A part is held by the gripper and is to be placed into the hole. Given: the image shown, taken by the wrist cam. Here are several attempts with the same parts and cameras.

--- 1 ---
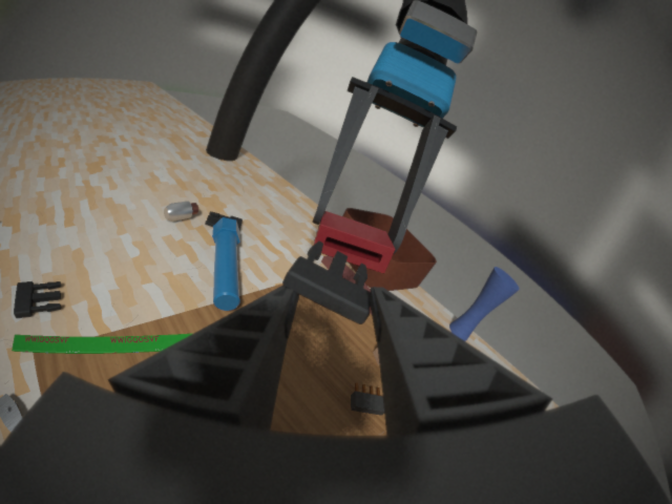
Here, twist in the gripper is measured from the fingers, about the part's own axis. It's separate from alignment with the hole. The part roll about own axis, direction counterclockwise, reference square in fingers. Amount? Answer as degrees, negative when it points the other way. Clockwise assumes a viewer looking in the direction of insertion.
-24

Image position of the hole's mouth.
(353, 250)

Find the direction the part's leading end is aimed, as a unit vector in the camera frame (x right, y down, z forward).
[0.14, -0.33, 0.93]

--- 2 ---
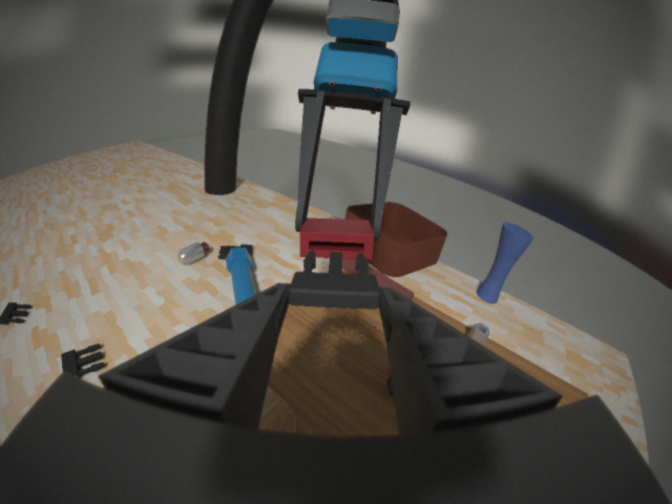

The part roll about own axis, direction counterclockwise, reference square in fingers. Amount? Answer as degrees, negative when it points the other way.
0

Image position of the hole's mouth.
(336, 246)

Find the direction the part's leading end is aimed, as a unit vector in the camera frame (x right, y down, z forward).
[0.02, -0.35, 0.94]

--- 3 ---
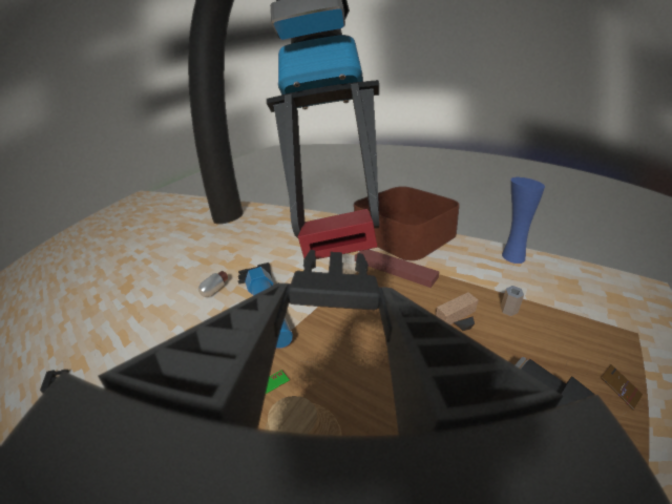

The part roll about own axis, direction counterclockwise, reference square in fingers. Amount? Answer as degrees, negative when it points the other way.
-2

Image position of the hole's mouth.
(337, 242)

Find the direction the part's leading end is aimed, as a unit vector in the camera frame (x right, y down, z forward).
[0.02, -0.35, 0.94]

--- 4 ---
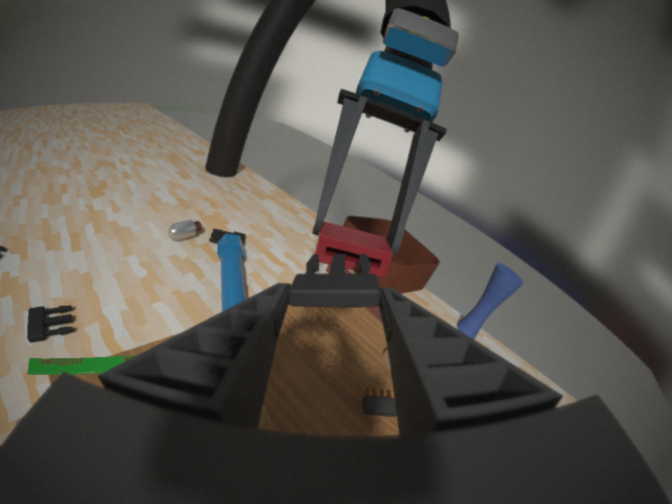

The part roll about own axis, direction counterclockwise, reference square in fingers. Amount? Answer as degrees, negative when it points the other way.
4

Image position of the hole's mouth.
(353, 257)

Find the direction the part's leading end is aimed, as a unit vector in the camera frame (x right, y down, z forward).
[0.06, -0.32, 0.95]

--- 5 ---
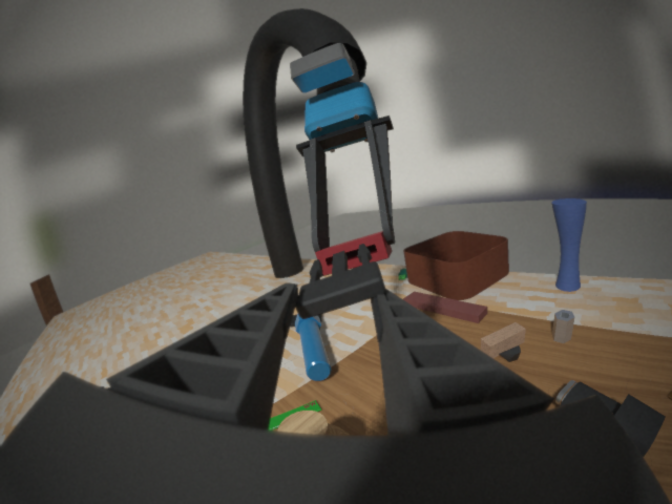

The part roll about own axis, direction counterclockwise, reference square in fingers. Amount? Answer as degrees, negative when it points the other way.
23

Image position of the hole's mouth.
(350, 255)

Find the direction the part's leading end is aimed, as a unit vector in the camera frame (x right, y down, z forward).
[0.02, -0.35, 0.94]

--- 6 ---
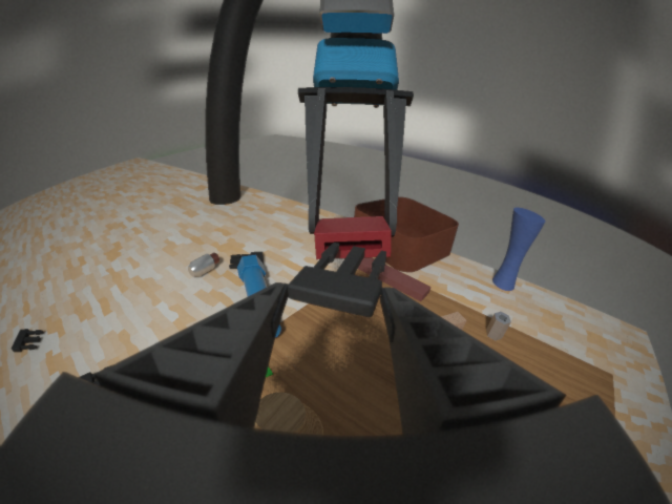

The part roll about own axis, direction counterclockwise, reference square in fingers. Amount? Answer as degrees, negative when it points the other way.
1

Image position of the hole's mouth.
(353, 245)

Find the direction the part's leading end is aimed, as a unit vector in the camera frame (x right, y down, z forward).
[0.33, -0.42, 0.85]
